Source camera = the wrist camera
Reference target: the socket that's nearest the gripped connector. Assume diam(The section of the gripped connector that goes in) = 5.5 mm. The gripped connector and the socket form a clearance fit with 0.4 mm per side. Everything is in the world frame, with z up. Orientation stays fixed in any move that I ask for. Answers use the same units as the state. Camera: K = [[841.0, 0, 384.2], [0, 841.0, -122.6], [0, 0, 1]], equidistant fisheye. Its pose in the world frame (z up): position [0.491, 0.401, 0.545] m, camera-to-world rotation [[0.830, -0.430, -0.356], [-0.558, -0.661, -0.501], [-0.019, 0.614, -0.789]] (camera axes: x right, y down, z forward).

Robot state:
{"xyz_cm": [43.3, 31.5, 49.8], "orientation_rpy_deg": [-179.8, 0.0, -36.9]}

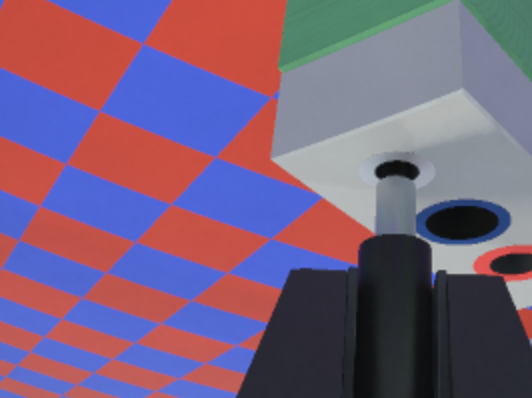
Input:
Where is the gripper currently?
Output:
[43.3, 31.5, 49.8]
